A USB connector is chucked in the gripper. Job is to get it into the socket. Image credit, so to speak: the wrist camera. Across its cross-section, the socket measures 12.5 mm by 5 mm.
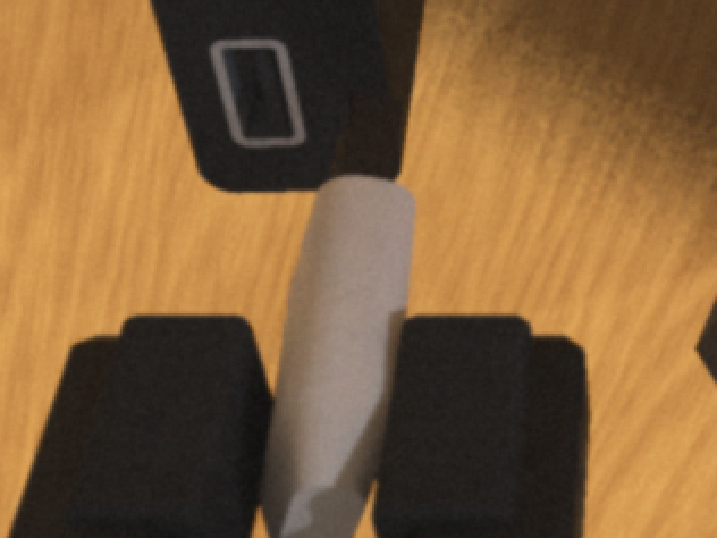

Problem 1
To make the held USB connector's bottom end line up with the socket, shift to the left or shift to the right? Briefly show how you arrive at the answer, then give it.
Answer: Tip at (364, 139), socket at (259, 94)
Gap along the axis ≈ 6.0 mm
Pushed straight in, it lands at (372, 90)
Its miss has a component of 110.6 px to the right
Scale that way ≈ 10.88 px/mm
Offset = 110.6 / 10.88 = 10.2 mm
Answer: left

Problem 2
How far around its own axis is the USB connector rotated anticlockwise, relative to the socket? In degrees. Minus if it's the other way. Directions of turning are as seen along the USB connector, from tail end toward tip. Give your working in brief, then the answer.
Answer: Across its tip, its midline runs from (339, 135) to (388, 143)
Matched to the socket, that would run from (339, 140) to (389, 137)
So it's rolled about 18° clockwise
Answer: -18

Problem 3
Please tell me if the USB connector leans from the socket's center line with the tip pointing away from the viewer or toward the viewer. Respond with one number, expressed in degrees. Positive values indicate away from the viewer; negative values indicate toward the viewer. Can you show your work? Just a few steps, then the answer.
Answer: If it were straight, the USB connector would be seen about 50° from end-on
It's seen about 47° from end-on
Its tail end leans 50 - 47 = 3° toward the viewer, so its tip points away from the viewer
Answer: 3

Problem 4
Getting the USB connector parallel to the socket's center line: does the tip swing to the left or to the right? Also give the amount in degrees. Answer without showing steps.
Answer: right, 2°

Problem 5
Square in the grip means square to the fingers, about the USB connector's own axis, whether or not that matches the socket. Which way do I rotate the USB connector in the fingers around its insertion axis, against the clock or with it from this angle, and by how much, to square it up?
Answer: Against the clock, 18°

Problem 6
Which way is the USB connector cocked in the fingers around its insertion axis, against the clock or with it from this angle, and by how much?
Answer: With the clock, 18°

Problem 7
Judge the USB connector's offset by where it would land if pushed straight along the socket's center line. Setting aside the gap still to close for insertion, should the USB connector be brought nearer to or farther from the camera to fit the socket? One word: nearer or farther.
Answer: farther

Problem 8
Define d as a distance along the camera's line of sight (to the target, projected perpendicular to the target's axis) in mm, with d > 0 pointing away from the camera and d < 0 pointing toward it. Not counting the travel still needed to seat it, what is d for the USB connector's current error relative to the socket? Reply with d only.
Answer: -3.0

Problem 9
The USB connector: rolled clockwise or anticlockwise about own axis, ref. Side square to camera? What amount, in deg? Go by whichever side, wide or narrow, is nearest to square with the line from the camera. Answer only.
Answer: clockwise, 7°

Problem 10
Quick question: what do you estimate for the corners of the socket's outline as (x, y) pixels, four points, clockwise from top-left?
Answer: (220, 47), (275, 46), (295, 138), (243, 139)

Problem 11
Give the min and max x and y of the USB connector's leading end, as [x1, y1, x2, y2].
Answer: [327, 89, 402, 186]
